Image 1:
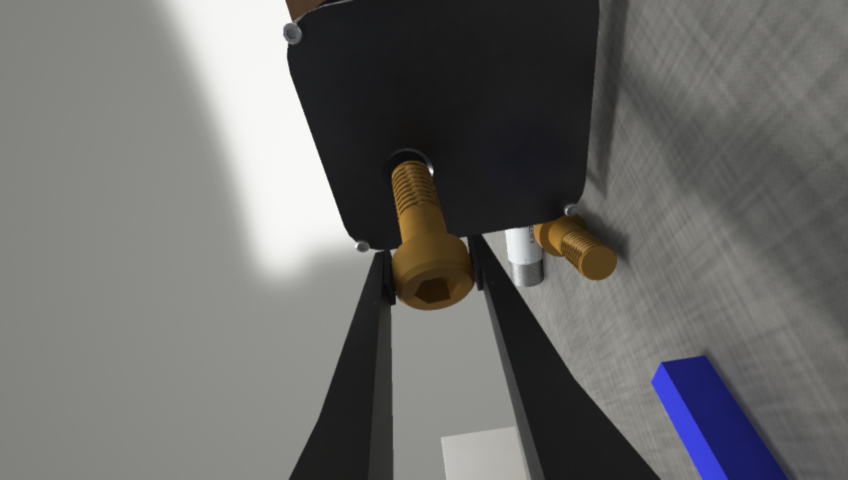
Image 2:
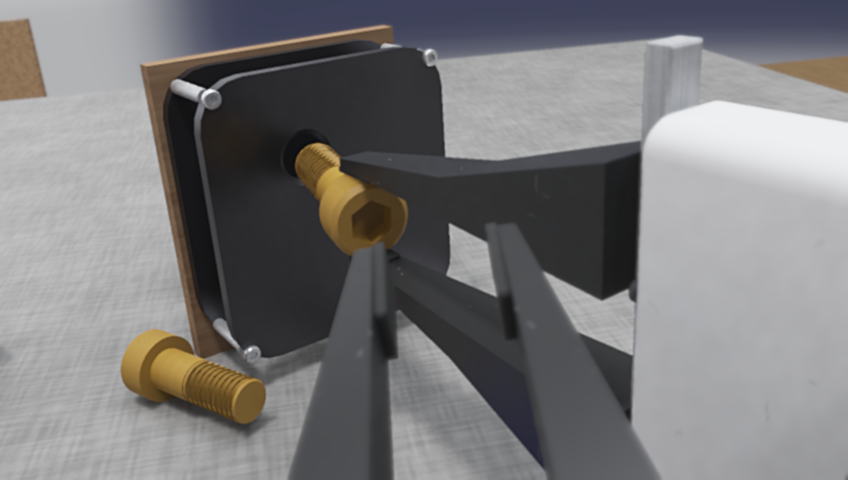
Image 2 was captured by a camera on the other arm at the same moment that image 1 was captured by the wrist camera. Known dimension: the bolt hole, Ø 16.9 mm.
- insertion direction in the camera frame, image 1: [-0.06, -0.59, 0.81]
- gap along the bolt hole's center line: 5.2 mm
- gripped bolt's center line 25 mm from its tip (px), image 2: (338, 187)
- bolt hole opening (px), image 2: (306, 157)
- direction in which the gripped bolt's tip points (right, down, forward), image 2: [-0.41, -0.38, 0.83]
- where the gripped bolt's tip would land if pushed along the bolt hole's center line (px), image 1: (410, 170)
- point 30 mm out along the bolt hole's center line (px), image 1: (409, 211)
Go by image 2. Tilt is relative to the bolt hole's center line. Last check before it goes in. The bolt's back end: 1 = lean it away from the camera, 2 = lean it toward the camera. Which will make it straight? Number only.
1
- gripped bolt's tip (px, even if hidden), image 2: (316, 164)
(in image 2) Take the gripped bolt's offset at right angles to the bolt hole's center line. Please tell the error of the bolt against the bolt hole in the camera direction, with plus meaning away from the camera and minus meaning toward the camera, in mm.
+1.4 mm
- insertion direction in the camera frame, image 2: [-0.59, -0.27, 0.76]
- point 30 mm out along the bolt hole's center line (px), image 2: (350, 175)
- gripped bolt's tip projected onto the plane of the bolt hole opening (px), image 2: (309, 161)
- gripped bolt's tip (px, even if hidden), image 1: (411, 175)
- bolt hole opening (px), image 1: (407, 172)
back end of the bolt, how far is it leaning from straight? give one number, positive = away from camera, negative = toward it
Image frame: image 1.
+12°
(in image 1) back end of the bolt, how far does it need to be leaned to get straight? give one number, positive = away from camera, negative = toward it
-12°
